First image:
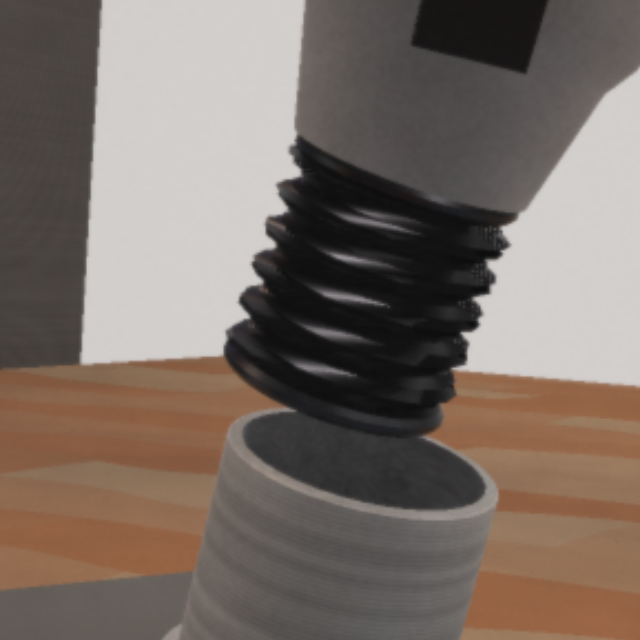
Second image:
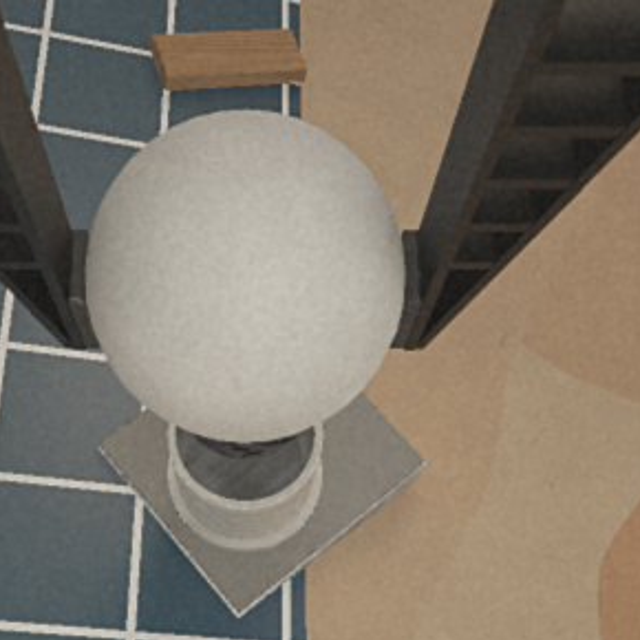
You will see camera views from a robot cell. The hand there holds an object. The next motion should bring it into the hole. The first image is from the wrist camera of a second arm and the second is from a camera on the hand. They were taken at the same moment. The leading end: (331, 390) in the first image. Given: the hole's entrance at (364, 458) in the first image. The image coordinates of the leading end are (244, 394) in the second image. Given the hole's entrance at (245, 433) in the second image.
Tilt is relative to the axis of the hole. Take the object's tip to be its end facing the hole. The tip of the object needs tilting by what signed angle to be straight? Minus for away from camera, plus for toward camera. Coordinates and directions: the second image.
+6°

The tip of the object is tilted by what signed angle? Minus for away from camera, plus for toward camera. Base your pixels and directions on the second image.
-6°

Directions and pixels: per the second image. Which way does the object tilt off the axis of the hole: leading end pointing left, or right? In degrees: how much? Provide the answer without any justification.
0°

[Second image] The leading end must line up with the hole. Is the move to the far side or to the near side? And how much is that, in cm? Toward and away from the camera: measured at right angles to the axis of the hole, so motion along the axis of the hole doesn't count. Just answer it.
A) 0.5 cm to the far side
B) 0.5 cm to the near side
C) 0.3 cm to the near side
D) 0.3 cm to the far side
B

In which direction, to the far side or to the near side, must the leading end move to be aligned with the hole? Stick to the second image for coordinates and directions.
Near side
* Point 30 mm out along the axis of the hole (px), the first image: (430, 196)
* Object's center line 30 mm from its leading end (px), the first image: (423, 131)
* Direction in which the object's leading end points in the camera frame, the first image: [-0.33, 0.92, 0.18]
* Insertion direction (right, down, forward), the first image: [-0.24, 0.95, 0.20]
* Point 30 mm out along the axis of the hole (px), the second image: (245, 372)
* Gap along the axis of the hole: 0.7 cm
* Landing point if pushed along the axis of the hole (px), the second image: (244, 407)
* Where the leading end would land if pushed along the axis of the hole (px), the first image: (317, 448)

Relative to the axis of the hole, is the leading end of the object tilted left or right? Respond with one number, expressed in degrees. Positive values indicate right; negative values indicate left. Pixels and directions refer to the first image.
-6

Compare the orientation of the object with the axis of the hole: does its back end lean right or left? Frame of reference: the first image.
Right
